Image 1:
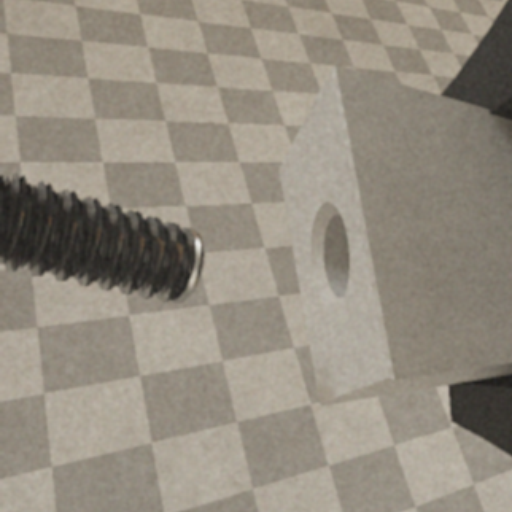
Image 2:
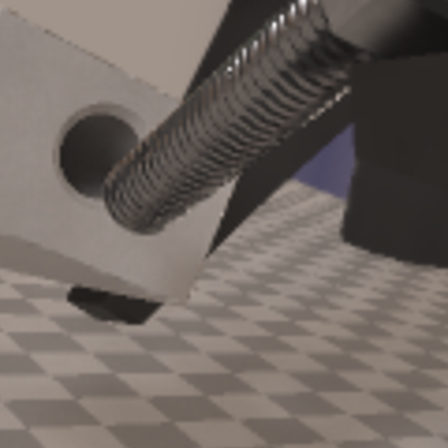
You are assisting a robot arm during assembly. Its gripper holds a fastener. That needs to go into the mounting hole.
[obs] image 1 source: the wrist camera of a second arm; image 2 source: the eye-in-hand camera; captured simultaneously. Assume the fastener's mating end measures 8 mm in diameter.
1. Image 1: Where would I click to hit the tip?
(187, 267)

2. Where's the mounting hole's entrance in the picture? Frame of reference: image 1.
(328, 256)

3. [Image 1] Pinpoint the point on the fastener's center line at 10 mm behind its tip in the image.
(54, 233)

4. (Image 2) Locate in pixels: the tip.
(141, 198)

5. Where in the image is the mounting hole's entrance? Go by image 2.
(106, 156)

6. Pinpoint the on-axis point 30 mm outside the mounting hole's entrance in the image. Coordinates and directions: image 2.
(250, 155)

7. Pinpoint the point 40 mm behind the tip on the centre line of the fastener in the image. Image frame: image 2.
(353, 17)

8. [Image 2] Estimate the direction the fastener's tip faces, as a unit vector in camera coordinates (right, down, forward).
[-0.60, 0.35, 0.72]

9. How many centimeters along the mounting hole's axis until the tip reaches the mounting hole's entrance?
1.3 cm

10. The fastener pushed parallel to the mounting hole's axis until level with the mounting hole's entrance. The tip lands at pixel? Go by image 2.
(88, 195)

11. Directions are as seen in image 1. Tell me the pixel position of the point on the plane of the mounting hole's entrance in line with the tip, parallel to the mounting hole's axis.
(315, 269)

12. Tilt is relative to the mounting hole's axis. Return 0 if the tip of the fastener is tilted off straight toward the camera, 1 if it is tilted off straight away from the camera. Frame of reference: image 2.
1

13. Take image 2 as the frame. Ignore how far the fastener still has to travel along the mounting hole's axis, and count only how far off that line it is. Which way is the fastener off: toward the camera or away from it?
Toward the camera, 2 mm.

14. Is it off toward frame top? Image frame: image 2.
No

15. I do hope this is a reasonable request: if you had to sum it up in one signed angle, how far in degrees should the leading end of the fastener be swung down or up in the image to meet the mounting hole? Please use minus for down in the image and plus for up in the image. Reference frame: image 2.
+20°

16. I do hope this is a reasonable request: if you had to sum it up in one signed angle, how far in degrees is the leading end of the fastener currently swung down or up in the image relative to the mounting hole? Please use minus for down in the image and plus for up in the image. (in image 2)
-20°
